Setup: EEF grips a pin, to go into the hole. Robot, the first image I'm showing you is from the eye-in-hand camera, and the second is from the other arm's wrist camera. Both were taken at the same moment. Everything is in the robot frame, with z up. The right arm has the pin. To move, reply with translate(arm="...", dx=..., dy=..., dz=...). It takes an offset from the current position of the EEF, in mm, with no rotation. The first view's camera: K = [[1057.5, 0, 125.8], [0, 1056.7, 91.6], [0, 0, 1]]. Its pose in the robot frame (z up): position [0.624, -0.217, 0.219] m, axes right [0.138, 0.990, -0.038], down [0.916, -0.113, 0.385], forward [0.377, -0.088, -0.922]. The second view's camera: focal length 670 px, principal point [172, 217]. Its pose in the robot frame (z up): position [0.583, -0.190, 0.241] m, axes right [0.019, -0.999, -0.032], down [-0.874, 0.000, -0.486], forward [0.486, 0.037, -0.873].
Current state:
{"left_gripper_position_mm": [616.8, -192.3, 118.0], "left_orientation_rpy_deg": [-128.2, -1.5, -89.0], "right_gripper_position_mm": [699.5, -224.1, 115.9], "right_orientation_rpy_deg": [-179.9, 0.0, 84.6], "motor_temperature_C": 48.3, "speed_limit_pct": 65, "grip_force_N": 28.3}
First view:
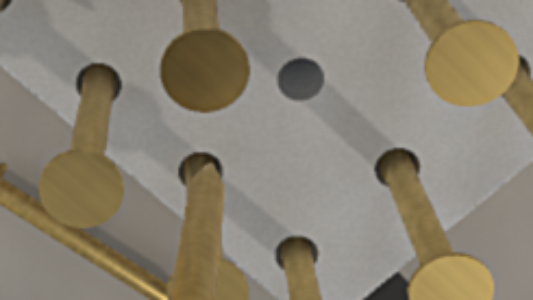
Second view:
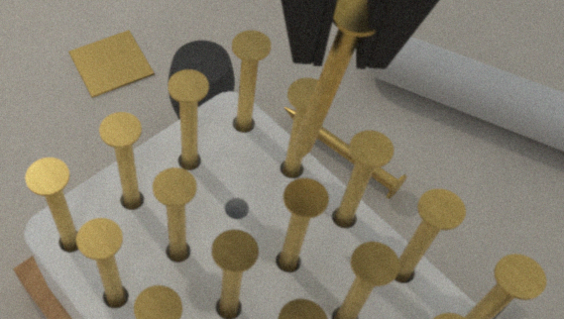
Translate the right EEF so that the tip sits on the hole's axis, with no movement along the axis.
translate(arm="right", dx=-2.7, dy=17.1, dz=0.0)
